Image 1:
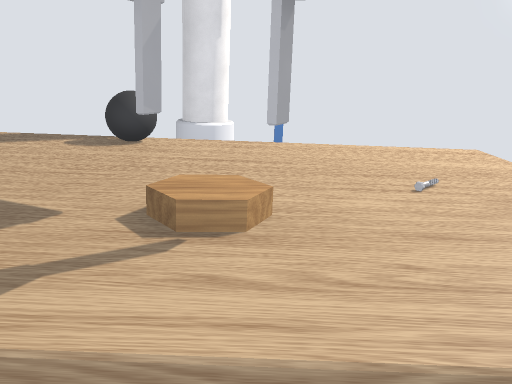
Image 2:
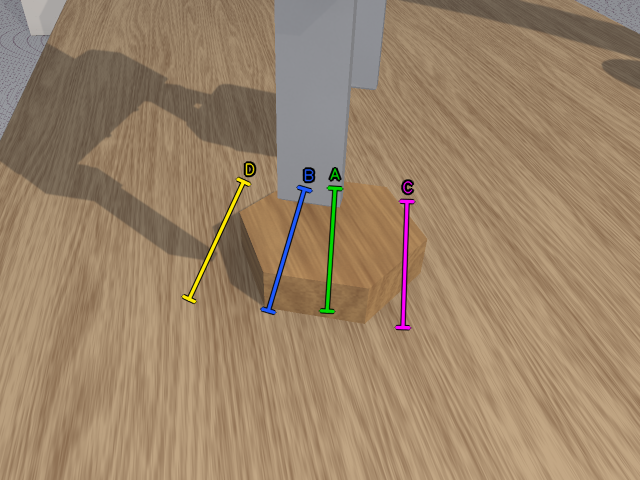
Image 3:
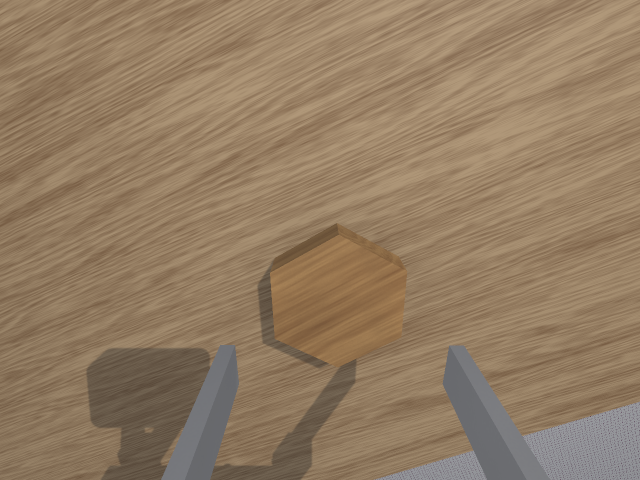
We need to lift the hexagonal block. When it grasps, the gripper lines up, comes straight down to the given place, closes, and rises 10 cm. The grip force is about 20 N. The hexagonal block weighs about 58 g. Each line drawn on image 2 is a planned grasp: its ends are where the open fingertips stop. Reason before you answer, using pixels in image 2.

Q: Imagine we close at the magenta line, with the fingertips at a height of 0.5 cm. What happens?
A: Open fingertips: (402, 327) and (407, 201)
Way in: clear.
The fingers overlap it by 1.5 cm from their tips.
They meet a corner or a slope.
That's too steep for friction to hold.
Answer: It slips out as the fingers close.
